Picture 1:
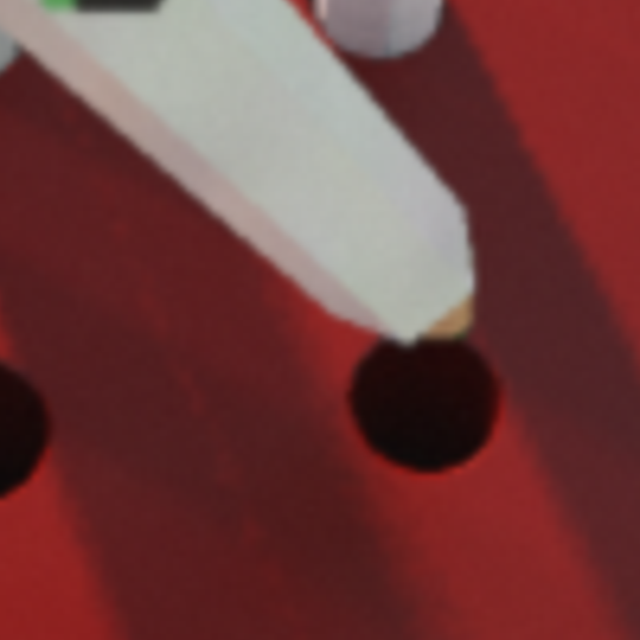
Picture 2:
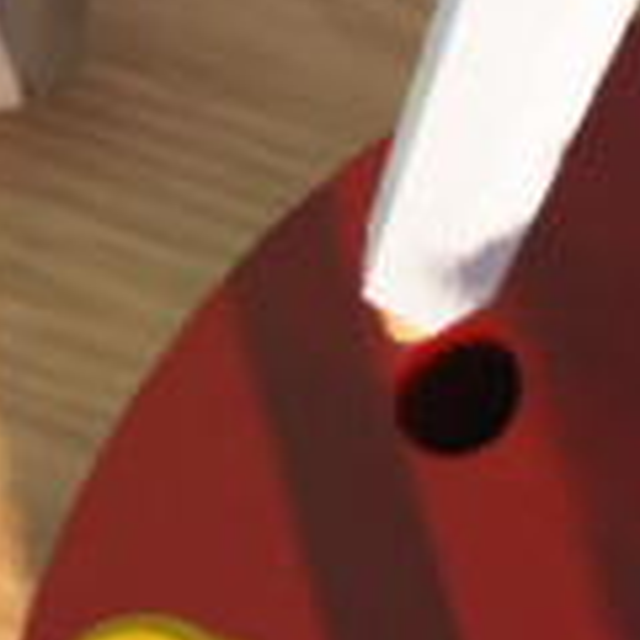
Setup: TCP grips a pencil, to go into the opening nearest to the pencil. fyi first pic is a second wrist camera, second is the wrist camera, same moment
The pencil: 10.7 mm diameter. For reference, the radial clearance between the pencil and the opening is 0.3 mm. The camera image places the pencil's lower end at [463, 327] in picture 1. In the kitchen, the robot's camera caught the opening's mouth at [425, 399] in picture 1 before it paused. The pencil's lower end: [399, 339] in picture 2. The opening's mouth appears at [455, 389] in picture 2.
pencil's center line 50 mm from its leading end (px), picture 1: [251, 114]
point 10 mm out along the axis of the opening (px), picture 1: [437, 358]
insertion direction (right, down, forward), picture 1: [0.01, 0.46, 0.89]
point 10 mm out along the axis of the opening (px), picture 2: [432, 361]
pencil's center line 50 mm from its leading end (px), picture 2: [496, 93]
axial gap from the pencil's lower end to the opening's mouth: 17.3 mm
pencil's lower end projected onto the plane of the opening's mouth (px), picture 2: [443, 388]
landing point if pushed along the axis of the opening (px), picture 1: [441, 400]

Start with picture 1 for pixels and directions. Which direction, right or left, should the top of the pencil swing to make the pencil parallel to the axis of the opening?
right

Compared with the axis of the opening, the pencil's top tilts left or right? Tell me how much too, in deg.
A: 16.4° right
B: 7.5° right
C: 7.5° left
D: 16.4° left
D

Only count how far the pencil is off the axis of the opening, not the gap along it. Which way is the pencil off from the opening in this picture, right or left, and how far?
Right, 1.1 mm

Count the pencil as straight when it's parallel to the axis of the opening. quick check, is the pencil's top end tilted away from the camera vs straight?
no

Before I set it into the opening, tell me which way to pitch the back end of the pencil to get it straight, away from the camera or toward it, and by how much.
Away from the camera by 10.5°
